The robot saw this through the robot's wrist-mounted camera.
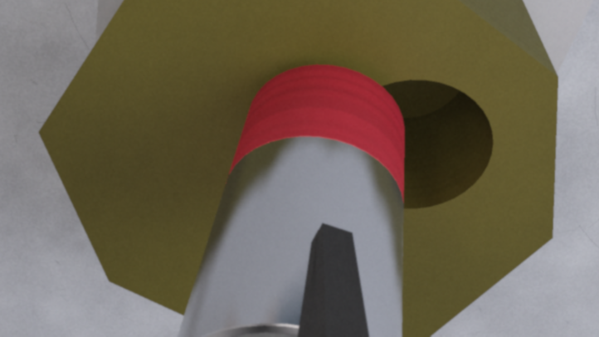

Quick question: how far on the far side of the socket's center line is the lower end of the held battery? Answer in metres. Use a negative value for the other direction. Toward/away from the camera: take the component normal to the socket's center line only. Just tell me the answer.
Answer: -0.006
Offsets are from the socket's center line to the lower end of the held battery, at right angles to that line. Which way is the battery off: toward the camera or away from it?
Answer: Toward the camera, 6 mm.
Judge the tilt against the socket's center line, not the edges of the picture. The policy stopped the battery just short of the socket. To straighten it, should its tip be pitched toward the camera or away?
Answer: Its tip should be pitched away from the camera.
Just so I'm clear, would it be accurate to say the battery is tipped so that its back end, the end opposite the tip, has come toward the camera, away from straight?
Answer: No
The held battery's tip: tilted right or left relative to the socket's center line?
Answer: right
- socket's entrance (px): x=413, y=148
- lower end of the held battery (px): x=326, y=129
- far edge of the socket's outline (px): x=411, y=208
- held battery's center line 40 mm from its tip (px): x=302, y=279
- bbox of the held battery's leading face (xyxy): [248, 63, 404, 186]
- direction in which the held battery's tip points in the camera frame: [0.03, -0.60, 0.80]
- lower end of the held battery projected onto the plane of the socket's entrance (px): x=326, y=125
